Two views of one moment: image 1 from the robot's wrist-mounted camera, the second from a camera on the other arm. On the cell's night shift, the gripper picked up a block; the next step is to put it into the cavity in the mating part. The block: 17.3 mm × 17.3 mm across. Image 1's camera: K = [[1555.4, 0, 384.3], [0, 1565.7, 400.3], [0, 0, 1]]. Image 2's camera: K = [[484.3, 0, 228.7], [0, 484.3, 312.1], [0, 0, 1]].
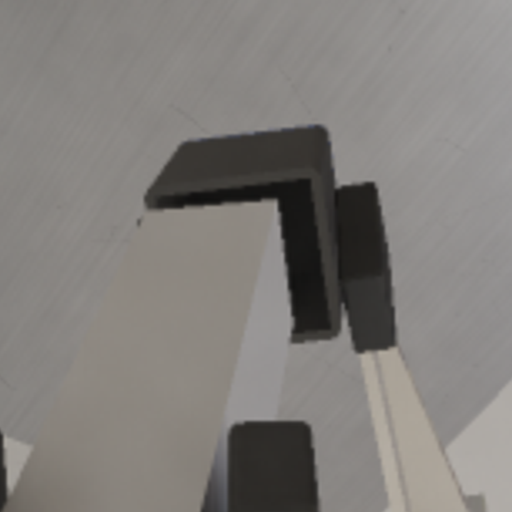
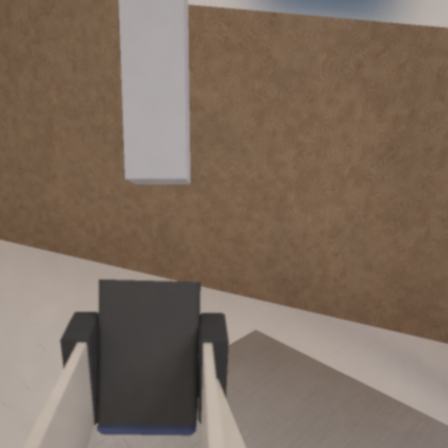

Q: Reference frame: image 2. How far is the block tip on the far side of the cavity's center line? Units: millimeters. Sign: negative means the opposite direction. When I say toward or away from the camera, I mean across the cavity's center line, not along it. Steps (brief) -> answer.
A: Image 2: leading end at [159, 181], cavity at [154, 280]
Image 1: leading end at [220, 268], cavity at [244, 264]
Let g be the gap along the axis, d the offset away from image 2's camera, and s the offset to the right in image 2
s ≈ 1.0 mm
In image 2 it looks 29.7 mm out along the axis: 1.0 g = 29.7
In image 1 it looks 1.5 mm out along the axis: 0.25 g - 0.81 d - 0.52 s = 1.5
Solving: g = 29.7 mm, d = 6.7 mm
=> 6.7
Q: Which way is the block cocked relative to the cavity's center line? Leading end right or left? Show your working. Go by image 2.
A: Leading end at [159, 181]
30 mm back along its center line: [157, 75]
If it were straight, that would be at [161, 79]
The difference has a component of 4.5 px left
At about 3.46 px/mm, that's 4.5 / 3.46 = 1.3 mm
Its tail end leans asin(1.3 / 30) = 2° that way, so its leading end points right
=> right
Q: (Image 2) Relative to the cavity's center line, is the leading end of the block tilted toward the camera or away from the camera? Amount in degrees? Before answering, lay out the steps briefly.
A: Leading end at [159, 181]
30 mm back along its center line: [157, 75]
If it were straight, that would be at [161, 79]
The difference has a component of 4.5 px toward the camera
At about 1.42 px/mm, that's 4.5 / 1.42 = 3.2 mm
Its tail end leans asin(3.2 / 30) = 6° that way, so its leading end points away from the camera
=> 6° away
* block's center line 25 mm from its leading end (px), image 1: [196, 343]
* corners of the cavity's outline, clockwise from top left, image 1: [154, 197], [310, 177], [331, 329], [180, 347]
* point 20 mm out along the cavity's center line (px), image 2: [155, 211]
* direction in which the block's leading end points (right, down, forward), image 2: [0.00, 0.99, 0.17]
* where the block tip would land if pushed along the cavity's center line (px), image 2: [157, 280]
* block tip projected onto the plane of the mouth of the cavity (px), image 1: [239, 219]
